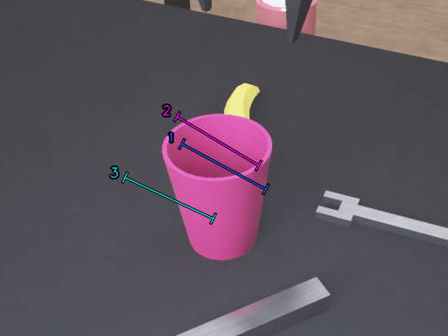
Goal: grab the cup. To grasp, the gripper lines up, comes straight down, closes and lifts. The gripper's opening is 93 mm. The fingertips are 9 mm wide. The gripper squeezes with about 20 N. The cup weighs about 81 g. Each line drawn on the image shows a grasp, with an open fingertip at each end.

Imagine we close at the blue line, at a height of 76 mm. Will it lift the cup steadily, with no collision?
Yes.
